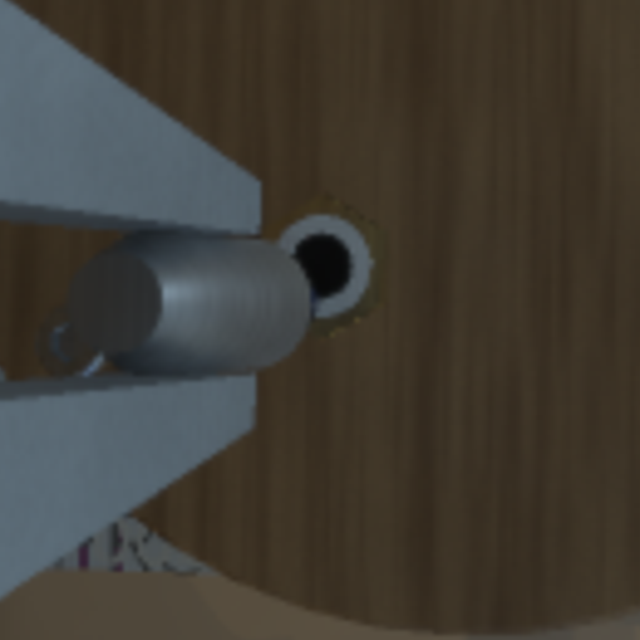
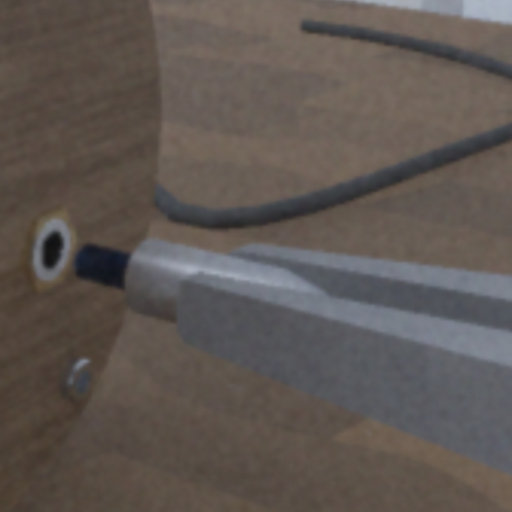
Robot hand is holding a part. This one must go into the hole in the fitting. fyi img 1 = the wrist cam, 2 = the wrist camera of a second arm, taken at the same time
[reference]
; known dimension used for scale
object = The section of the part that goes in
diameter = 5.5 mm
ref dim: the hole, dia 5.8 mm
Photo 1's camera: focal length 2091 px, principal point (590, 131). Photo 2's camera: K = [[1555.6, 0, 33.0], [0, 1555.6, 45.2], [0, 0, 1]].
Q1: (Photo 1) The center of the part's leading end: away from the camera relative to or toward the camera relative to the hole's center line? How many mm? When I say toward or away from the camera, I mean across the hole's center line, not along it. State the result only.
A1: away, 1.8 mm

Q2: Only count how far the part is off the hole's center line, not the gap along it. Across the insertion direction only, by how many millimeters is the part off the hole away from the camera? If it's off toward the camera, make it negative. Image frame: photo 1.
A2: +1.8 mm

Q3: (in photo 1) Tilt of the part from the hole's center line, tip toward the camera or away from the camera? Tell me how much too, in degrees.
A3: 0 deg

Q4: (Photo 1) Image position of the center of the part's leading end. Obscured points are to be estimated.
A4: (289, 304)

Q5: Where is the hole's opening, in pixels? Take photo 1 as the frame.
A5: (321, 266)

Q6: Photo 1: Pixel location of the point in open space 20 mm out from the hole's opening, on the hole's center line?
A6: (245, 260)

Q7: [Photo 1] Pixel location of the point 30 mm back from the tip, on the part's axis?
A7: (161, 302)

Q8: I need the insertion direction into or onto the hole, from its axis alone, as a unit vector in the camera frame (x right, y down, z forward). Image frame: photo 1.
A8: [0.17, 0.09, 0.98]

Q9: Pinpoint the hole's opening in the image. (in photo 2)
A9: (52, 249)

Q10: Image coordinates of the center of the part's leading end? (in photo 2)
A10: (80, 259)

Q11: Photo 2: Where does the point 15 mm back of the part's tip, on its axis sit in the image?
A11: (169, 282)

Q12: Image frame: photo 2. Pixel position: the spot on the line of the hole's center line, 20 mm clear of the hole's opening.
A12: (171, 279)

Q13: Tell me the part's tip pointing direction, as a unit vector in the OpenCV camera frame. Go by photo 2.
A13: [-0.81, -0.13, 0.58]

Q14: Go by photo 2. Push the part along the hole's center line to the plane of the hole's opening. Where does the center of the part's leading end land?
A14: (65, 256)

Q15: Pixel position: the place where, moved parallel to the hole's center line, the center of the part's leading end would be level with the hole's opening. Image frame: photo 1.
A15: (298, 304)
